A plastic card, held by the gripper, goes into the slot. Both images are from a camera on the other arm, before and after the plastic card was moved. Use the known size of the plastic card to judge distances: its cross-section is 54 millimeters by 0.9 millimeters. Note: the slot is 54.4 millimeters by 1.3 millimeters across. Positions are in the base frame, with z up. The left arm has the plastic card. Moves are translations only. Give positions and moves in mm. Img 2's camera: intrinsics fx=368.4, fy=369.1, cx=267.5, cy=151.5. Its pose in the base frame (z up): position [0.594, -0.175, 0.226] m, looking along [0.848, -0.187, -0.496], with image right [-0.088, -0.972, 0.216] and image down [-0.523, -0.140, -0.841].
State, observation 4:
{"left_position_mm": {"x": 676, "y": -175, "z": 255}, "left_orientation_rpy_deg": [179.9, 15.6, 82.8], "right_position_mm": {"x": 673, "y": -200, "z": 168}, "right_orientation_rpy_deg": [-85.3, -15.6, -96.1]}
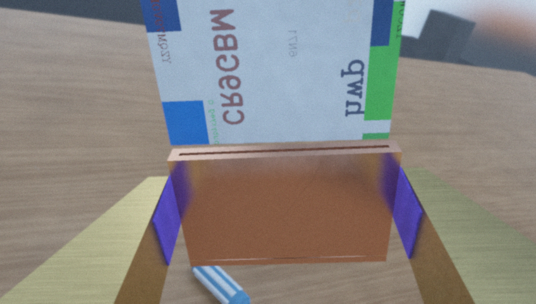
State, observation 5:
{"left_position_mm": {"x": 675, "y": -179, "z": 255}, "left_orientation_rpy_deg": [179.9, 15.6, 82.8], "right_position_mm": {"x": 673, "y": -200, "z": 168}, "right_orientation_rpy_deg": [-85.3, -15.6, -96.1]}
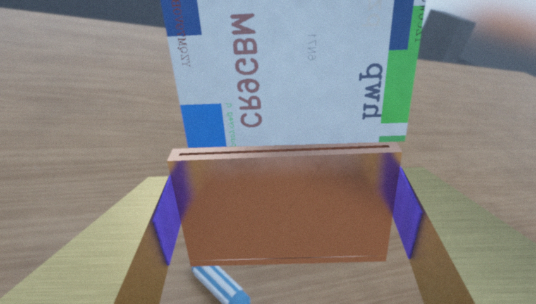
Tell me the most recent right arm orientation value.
[-85.3, -15.6, -96.1]
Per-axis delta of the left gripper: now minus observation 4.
{"x": -1, "y": -4, "z": 0}
